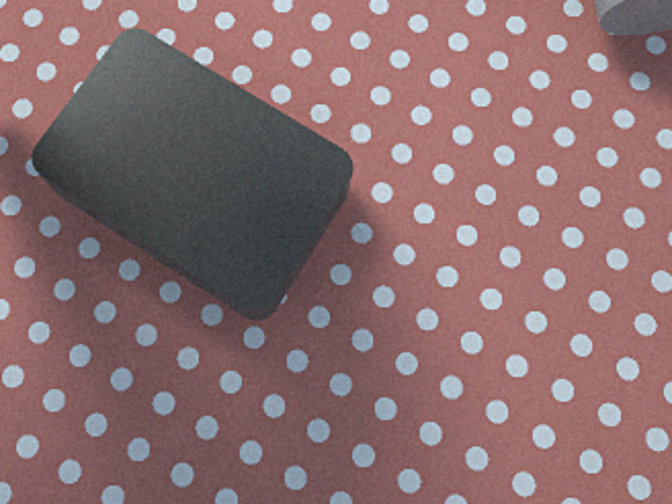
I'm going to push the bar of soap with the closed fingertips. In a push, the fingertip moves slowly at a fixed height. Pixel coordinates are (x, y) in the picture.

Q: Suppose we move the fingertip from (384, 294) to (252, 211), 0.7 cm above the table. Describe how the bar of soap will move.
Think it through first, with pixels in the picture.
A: In the picture, it goes mostly left.
The center of mass is at (195, 172). Projected to the push's height, it's at (196, 176).
The push's line passes through the center of mass.
Pushing left, through the center of mass, slides it with almost no turn.
Answer: It slides along with almost no turn.
